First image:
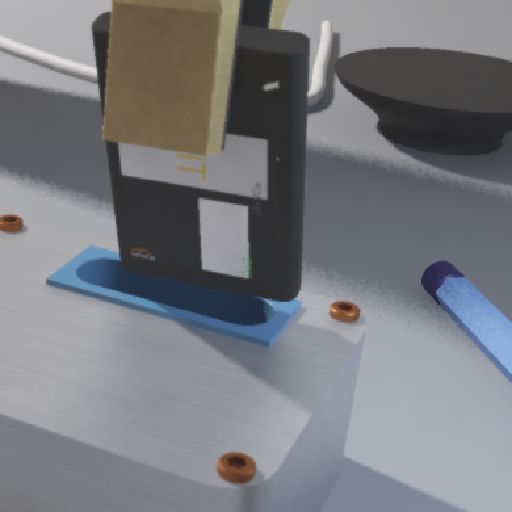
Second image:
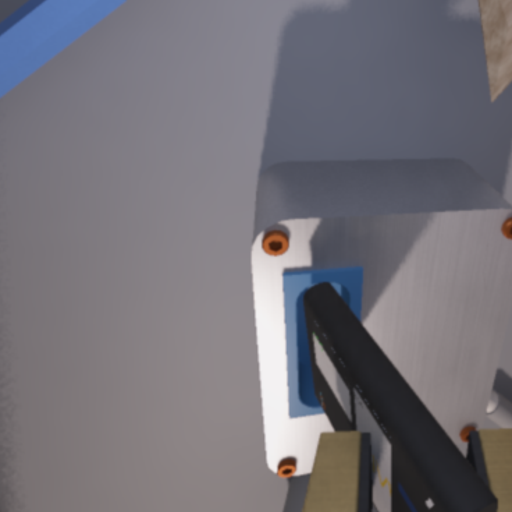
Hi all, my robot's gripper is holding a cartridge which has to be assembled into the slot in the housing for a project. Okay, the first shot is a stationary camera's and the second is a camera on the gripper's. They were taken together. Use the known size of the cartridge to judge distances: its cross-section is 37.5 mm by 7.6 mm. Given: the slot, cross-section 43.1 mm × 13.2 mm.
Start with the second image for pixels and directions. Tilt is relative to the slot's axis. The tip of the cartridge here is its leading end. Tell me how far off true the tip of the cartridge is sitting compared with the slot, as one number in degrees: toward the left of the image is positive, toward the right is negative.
18°

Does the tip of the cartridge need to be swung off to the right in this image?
Yes.

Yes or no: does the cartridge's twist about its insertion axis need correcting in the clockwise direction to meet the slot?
Yes

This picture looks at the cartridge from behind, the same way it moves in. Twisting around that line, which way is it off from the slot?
Counterclockwise.

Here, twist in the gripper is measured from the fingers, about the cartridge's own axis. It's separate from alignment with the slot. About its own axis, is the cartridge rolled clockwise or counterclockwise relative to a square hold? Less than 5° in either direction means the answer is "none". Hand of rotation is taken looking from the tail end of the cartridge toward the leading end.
none

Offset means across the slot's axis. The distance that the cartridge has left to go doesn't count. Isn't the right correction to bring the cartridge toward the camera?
No

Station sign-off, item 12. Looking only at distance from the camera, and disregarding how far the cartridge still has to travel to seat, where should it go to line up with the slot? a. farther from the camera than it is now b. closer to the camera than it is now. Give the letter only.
a

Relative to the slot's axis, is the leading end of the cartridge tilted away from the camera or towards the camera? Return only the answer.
towards

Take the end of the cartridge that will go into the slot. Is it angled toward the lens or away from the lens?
Toward the lens
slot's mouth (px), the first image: [173, 289]
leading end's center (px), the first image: [208, 275]
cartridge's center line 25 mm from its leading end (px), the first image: [204, 176]
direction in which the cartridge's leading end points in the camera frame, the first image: [0.09, 0.72, 0.69]
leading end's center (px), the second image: [323, 343]
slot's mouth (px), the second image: [323, 349]
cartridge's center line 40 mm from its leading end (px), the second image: [413, 486]
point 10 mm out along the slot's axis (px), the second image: [327, 379]
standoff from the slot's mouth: 5 mm
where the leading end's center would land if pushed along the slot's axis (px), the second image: [321, 328]
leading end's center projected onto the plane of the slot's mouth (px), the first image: [206, 297]

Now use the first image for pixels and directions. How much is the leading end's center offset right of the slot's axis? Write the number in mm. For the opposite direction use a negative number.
7

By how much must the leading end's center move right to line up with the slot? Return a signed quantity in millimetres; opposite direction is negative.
-7

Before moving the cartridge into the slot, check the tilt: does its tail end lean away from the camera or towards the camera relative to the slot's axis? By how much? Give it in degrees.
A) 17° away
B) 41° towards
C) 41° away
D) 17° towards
D

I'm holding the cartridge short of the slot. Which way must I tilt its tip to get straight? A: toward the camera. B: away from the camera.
A
